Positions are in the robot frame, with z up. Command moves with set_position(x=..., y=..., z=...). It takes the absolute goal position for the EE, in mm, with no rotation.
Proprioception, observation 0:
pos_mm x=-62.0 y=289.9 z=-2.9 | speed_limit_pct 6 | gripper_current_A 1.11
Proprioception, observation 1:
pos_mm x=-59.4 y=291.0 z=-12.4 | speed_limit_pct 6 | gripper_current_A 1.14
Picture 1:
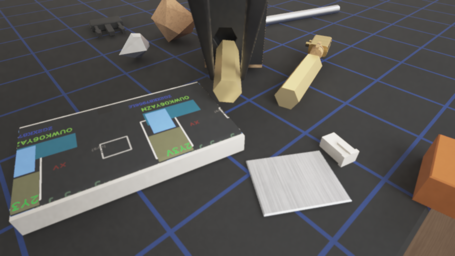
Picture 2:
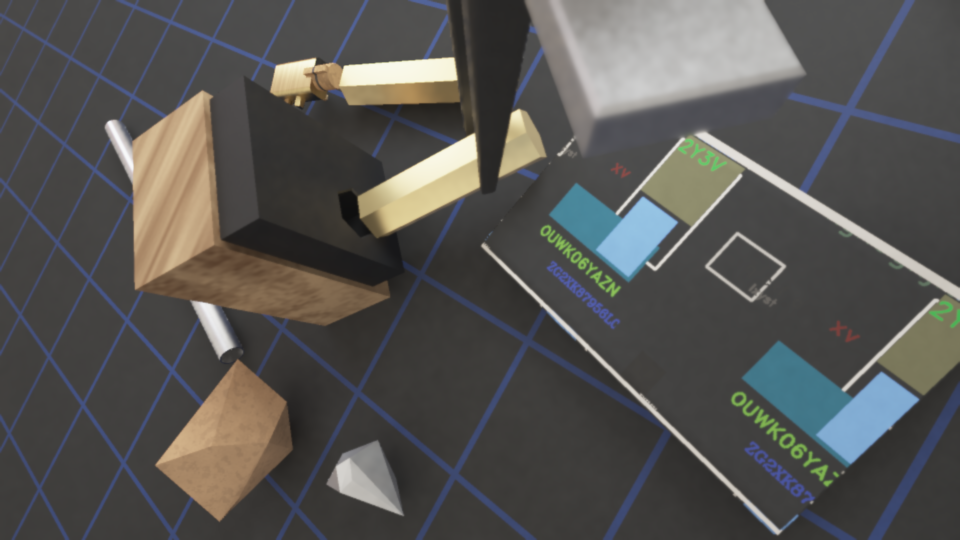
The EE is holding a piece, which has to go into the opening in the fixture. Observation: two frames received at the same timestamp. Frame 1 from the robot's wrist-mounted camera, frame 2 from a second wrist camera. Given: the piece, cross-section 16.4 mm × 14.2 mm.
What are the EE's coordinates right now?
x=-59.4 y=291.0 z=-12.4

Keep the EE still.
set_position(x=-59.4, y=291.0, z=-12.4)

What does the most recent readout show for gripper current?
1.14 A

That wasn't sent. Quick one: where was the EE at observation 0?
x=-62.0 y=289.9 z=-2.9
